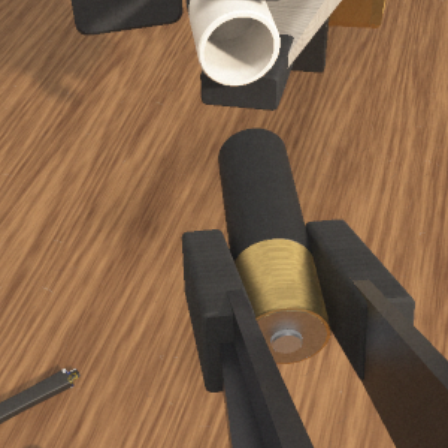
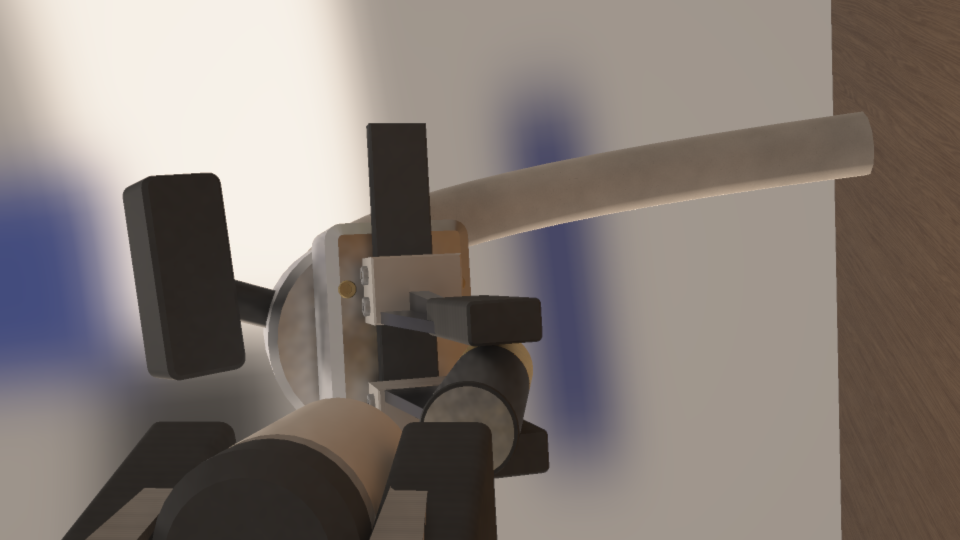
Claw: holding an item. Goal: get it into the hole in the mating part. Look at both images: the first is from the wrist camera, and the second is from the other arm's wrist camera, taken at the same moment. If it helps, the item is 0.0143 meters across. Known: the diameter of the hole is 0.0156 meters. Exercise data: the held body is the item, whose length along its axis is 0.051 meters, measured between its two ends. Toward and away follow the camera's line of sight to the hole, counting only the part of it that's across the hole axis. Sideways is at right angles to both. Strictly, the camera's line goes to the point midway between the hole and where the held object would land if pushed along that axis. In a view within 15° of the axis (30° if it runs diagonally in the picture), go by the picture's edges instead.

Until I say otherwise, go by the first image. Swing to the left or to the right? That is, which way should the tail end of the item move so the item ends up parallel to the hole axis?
right

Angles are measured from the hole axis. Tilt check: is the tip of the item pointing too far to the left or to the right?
right

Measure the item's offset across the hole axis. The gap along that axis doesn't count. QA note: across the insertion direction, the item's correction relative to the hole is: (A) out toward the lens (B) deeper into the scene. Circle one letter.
A

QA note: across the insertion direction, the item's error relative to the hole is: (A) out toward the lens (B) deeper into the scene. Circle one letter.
B
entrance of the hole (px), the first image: [239, 50]
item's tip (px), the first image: [251, 155]
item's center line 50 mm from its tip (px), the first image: [285, 338]
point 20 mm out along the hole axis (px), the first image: [253, 97]
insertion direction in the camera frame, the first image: [-0.02, -0.67, 0.74]
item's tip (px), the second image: [468, 431]
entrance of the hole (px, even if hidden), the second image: [340, 475]
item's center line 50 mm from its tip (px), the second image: [496, 369]
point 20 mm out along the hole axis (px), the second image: [377, 440]
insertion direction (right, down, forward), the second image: [-0.10, 0.01, -0.99]
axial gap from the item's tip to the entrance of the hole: 23 mm
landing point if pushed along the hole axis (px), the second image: [446, 470]
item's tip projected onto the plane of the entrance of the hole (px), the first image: [236, 99]

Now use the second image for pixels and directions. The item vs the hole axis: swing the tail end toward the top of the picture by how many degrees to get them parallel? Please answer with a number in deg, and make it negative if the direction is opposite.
-3
